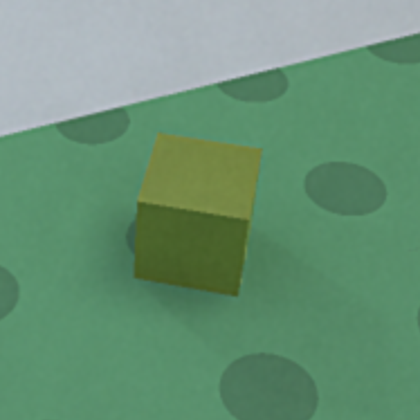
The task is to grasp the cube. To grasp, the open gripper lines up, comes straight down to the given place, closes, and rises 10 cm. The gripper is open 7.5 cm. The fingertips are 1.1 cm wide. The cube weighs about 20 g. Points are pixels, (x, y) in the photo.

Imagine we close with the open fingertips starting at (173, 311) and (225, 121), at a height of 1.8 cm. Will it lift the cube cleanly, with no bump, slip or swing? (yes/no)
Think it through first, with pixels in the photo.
Way in: clear.
The fingers overlap it by 1.0 cm from their tips.
Width at the pads: 2.7 cm
Once gripped, the pads press on it head-on.
Weight: about 20 g
Center of mass: (197, 213), 0.1 cm horizontally from the middle of where it's gripped
The pads can hold that.
Answer: yes
